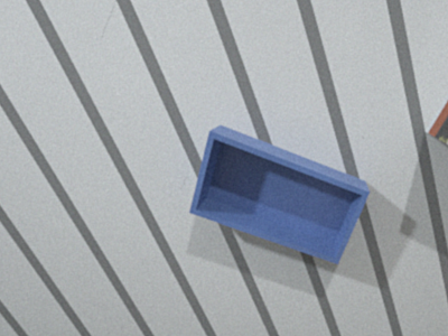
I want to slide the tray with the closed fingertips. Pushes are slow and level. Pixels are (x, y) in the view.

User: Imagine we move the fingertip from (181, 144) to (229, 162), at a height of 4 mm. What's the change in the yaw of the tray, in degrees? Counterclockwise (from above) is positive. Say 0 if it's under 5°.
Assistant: 0
